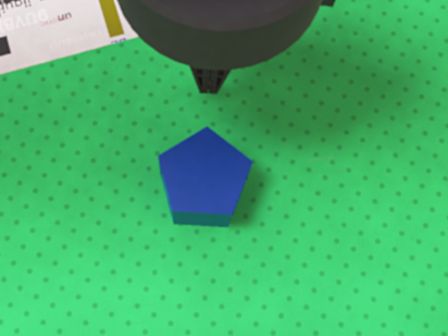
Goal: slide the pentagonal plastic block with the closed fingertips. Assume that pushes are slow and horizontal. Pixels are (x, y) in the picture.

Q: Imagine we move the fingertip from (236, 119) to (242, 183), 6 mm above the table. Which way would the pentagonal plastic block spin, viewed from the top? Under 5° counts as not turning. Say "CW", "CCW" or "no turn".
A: CW
